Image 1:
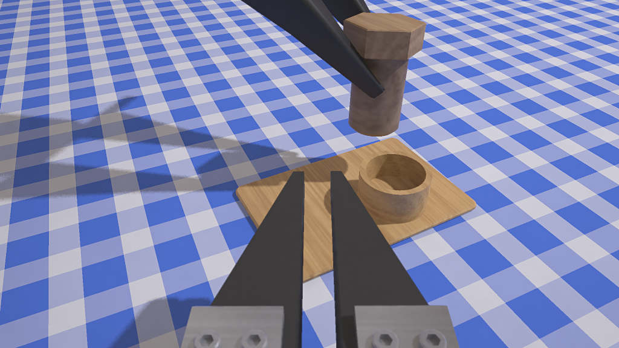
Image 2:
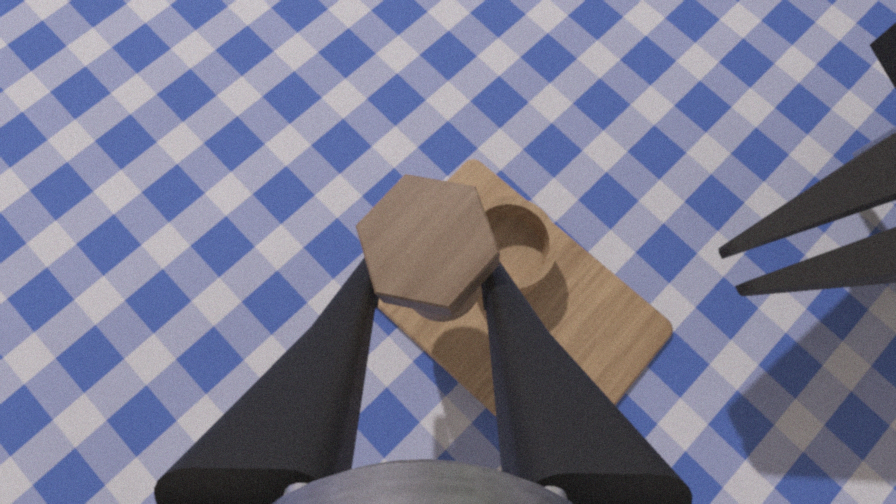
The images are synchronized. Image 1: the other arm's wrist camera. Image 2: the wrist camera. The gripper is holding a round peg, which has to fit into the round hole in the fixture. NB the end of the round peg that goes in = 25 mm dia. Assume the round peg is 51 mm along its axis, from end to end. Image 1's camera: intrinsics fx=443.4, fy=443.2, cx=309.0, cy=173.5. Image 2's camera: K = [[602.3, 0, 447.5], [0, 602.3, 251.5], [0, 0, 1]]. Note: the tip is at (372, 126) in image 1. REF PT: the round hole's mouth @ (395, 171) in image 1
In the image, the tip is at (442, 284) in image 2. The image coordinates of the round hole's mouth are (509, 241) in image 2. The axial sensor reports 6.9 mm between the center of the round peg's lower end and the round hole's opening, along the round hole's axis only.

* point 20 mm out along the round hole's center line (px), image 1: (400, 134)
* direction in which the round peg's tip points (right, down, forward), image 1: [-0.03, 0.84, 0.54]
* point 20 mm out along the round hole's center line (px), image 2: (518, 223)
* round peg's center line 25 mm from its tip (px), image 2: (436, 265)
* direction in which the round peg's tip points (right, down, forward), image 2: [0.07, 0.27, 0.96]
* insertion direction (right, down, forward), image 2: [-0.03, 0.27, 0.96]
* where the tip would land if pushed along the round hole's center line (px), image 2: (442, 288)
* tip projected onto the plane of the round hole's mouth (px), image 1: (371, 138)
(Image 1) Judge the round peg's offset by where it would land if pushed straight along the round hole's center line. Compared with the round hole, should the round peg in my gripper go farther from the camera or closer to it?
It should go closer to the camera.
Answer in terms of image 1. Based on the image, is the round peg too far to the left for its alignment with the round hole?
Yes
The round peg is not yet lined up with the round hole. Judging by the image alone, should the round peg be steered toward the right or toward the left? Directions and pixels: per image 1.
Toward the right
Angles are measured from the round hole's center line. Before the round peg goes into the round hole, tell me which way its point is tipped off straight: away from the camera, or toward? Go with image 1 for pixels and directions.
Toward
